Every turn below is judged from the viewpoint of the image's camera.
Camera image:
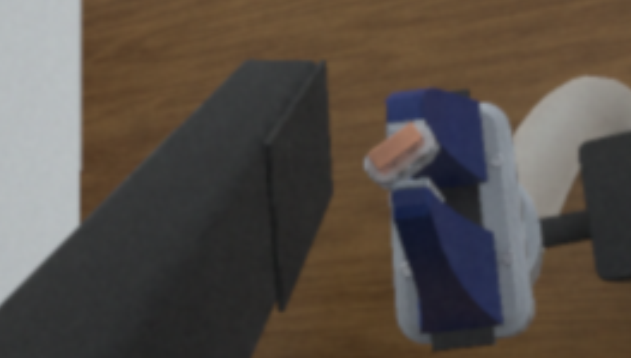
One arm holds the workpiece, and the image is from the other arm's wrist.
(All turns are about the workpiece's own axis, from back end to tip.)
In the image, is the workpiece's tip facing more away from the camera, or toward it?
toward
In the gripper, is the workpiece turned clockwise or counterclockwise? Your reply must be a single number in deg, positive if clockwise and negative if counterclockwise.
-31.7
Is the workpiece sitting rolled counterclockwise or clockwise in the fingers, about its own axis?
counterclockwise
